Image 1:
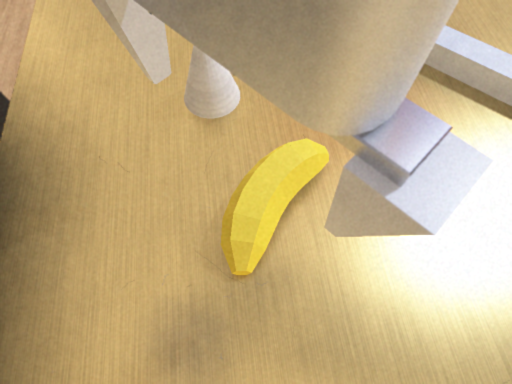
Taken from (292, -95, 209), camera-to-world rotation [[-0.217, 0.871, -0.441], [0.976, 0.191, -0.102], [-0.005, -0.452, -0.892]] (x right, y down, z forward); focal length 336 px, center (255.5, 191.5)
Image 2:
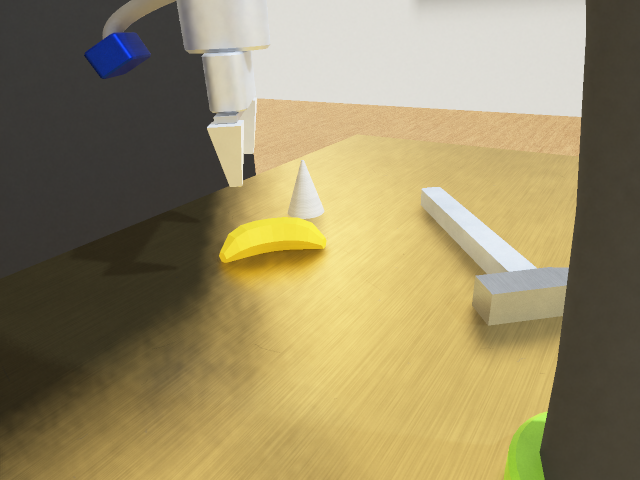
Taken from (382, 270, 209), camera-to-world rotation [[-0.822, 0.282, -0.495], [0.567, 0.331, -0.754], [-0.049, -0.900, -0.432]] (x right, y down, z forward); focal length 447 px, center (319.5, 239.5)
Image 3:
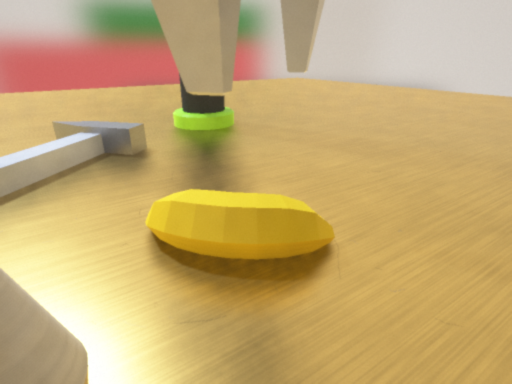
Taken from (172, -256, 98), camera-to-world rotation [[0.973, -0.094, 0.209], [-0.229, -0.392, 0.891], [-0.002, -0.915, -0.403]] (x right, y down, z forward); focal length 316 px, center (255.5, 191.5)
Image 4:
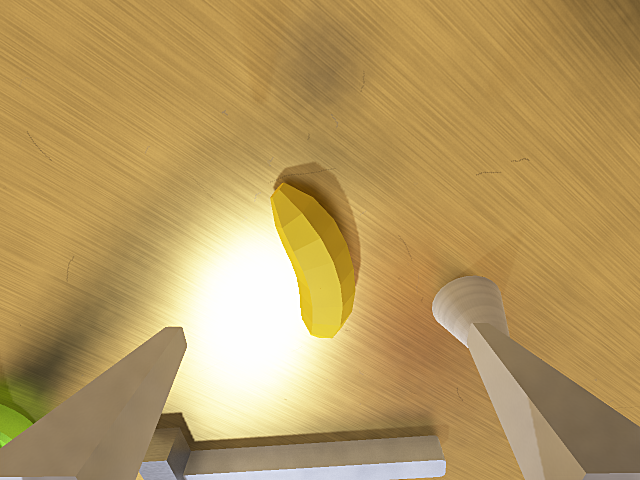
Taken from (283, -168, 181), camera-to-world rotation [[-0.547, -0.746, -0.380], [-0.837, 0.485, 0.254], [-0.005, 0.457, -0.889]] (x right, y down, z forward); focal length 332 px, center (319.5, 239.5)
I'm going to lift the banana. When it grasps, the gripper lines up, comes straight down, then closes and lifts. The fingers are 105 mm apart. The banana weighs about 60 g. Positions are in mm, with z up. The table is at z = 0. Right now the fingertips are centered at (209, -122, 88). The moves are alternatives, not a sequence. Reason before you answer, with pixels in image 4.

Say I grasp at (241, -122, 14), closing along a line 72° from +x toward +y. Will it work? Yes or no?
Open fingertips: (200, 221) and (389, 171)
Their height above the table: 14 mm
Way in: clear.
The fingers overlap it by 7 mm from their tips.
They meet a corner or a slope.
That's too steep for friction to hold.
Answer: No

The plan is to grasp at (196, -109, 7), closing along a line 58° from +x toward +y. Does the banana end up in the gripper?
Open fingertips: (232, 264) and (403, 262)
Their height above the table: 7 mm
Way in: clear.
The fingers overlap it by 23 mm from their tips.
Width at the pads: 37 mm
Once gripped, the pads press on it about 10° from head-on.
Weight: about 60 g
Center of mass: (318, 272), 3 mm horizontally from the middle of where it's gripped
The pads can hold that.
Answer: Yes.

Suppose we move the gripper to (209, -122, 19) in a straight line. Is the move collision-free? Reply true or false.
Path of the gripper's tip: (325, 334) to (324, 246)
Height above the table: 88 mm to 19 mm
Nothing is in the way.
Answer: true

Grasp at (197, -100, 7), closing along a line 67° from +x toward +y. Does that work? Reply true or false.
Open fingertips: (222, 280) and (389, 256)
Their height above the table: 7 mm
Way in: clear.
The fingers overlap it by 23 mm from their tips.
Width at the pads: 35 mm
Once gripped, the pads press on it head-on.
Weight: about 60 g
Center of mass: (318, 272), 3 mm horizontally from the middle of where it's gripped
The pads can hold that.
Answer: true

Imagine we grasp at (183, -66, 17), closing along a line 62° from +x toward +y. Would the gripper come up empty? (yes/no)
Open fingertips: (191, 322) and (355, 311)
Their height above the table: 17 mm
Way in: clear.
The fingers overlap it by 13 mm from their tips.
They meet a corner or a slope.
That's too steep for friction to hold.
Answer: yes
